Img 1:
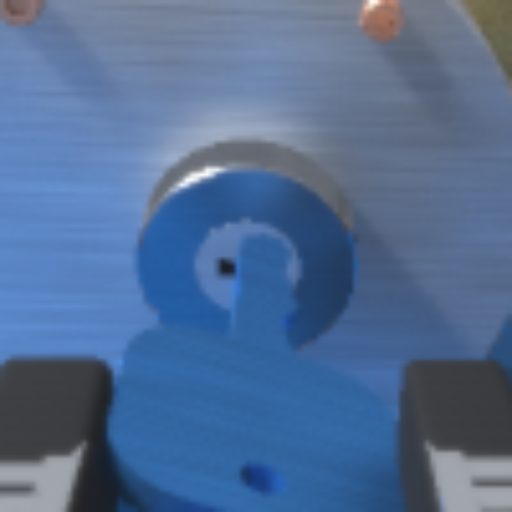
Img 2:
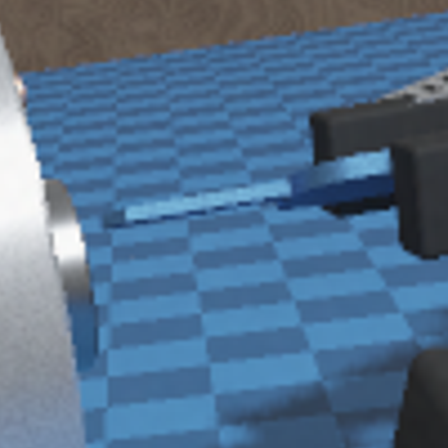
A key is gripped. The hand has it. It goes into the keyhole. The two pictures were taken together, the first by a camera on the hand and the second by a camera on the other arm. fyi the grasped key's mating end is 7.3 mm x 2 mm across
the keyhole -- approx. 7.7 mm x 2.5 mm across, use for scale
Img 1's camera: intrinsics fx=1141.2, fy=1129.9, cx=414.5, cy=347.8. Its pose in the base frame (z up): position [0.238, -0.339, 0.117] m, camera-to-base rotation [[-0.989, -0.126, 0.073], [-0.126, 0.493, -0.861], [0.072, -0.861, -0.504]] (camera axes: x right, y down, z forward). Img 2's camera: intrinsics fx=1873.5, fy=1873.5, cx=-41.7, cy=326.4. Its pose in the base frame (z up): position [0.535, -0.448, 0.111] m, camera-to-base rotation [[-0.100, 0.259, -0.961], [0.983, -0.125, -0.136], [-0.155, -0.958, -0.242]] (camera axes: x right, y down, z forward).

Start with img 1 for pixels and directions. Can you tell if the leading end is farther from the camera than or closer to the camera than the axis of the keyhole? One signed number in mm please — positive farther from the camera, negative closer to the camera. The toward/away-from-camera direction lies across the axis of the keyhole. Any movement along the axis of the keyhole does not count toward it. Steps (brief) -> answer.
Img 1: leading end at (269, 242), keyhole at (247, 268)
Img 2: leading end at (101, 222), keyhole at (75, 274)
Let g be the gap along the axis, d the offset away from img 1's camera, and s the offset to the right in img 1
s ≈ 2.6 mm
In img 1 it looks -3.3 mm out along the axis: 0.45 g + 0.89 d - 0.02 s = -3.3
In img 2 it looks 5.2 mm out along the axis: 0.99 g - 0.03 d - 0.15 s = 5.2
Solving: g = 5.5 mm, d = -6.4 mm
=> -6.4
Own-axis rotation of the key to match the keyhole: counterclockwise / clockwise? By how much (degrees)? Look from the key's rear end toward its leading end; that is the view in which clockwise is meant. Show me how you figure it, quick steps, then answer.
Across its leading end, its midline runs from (261, 240) to (278, 245)
Matched to the keyhole, that would run from (260, 242) to (278, 243)
So it's rolled about 19° clockwise
=> 19° counterclockwise
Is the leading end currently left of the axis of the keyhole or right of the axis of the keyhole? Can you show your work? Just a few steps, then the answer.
Leading end at (269, 242), keyhole at (247, 268)
Gap along the axis ≈ 5.4 mm
Pushed straight in, it lands at (269, 224)
Its miss has a component of 20.7 px right
Scale that way ≈ 7.96 px/mm
Offset = 20.7 / 7.96 = 2.6 mm
=> right
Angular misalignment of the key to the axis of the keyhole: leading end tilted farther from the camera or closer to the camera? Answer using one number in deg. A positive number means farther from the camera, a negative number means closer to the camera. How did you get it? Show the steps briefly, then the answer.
Leading end at (269, 242)
50 mm back along its center line: (256, 498)
If it were straight, that would be at (266, 495)
The difference has a component of 3.0 px farther from the camera
At about 9.36 px/mm, that's 3.0 / 9.36 = 0.3 mm
Its rear end leans asin(0.3 / 50) = 0° that way
=> 0
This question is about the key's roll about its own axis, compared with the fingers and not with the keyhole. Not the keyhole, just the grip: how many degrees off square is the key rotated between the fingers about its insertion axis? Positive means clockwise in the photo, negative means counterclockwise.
19°
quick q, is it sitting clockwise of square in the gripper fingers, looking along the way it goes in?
yes
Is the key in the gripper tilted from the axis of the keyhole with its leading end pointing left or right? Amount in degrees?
1° right
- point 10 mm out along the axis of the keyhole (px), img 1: (246, 305)
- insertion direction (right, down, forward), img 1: [-0.10, -0.51, 0.85]
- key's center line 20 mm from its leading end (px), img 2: (235, 199)
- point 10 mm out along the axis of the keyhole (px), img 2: (142, 261)
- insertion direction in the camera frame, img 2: [-0.98, 0.18, -0.09]
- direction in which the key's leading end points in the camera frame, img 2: [-0.98, 0.17, -0.07]
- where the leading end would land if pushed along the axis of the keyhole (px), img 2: (65, 228)
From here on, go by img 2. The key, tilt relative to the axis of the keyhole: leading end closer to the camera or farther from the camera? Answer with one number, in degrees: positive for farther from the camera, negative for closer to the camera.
+1
